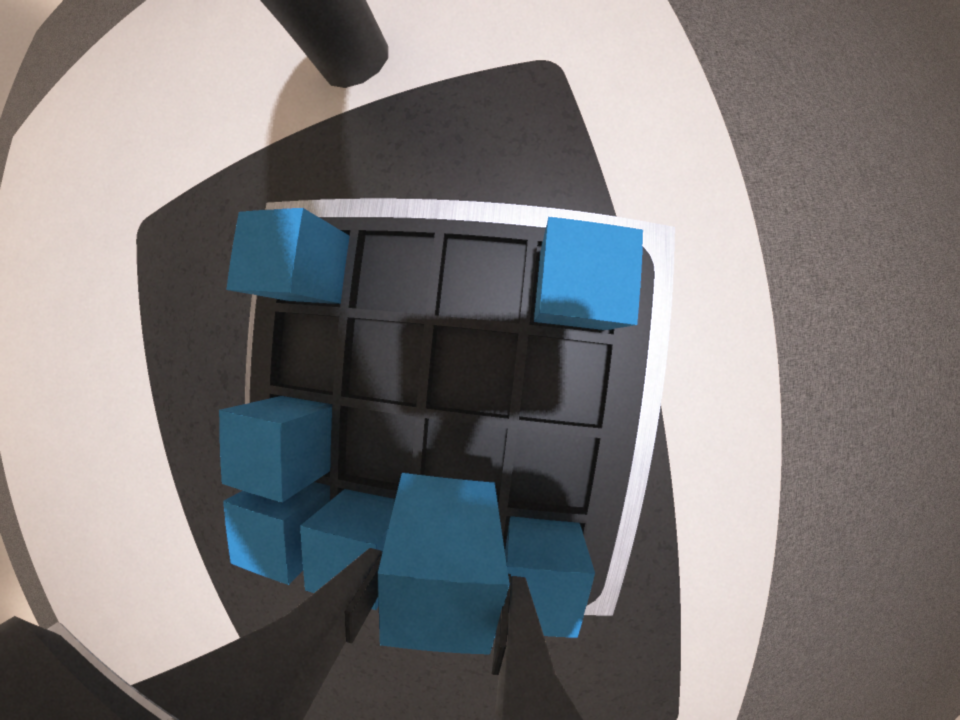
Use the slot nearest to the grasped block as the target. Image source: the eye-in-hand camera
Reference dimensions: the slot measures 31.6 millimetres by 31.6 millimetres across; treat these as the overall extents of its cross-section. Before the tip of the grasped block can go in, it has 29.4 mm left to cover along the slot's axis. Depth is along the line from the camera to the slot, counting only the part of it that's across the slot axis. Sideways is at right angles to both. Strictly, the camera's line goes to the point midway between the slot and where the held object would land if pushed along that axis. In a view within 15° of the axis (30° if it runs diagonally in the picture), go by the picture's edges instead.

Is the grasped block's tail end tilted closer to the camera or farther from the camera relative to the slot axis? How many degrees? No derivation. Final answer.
8° farther
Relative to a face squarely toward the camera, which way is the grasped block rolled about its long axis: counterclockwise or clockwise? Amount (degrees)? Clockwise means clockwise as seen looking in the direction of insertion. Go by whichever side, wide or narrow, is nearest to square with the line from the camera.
3° clockwise
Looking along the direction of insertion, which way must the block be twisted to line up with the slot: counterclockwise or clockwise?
counterclockwise
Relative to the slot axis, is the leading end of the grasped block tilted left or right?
left
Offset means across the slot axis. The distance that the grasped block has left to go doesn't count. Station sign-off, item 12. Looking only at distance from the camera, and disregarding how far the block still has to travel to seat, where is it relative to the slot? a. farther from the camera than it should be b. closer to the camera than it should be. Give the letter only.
a
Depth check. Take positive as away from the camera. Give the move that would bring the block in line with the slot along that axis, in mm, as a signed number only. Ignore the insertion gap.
-8.7
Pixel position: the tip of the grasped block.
(443, 514)
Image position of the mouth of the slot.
(461, 463)
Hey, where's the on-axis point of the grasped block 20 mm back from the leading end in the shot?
(441, 556)
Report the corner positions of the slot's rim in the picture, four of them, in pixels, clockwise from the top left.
(424, 417), (507, 428), (498, 506), (418, 494)
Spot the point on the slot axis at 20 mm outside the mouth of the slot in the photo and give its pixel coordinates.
(453, 480)
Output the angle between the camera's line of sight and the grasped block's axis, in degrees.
37
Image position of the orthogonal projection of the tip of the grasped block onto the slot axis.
(448, 489)
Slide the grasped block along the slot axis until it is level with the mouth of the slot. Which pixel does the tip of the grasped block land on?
(457, 484)
